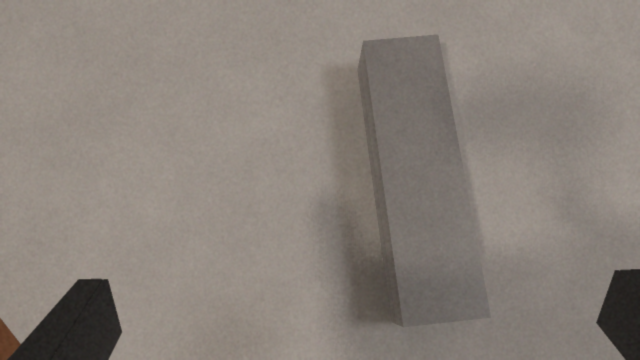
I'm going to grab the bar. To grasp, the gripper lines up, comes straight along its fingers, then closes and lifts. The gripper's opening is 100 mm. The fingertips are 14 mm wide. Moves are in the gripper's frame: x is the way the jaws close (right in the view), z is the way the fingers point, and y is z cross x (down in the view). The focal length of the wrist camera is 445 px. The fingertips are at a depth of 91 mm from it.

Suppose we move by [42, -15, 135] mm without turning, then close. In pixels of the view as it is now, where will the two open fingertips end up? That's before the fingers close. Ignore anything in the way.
[314, 75] and [529, 73]

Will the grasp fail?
Yes.
